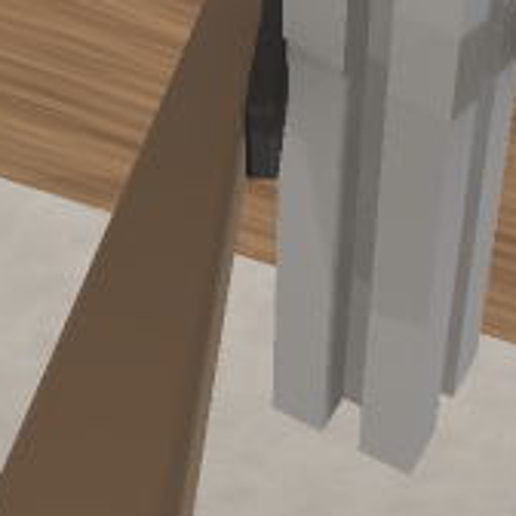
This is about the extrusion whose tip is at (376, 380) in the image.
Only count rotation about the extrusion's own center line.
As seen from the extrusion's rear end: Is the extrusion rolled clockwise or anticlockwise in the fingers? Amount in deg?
clockwise, 27 deg
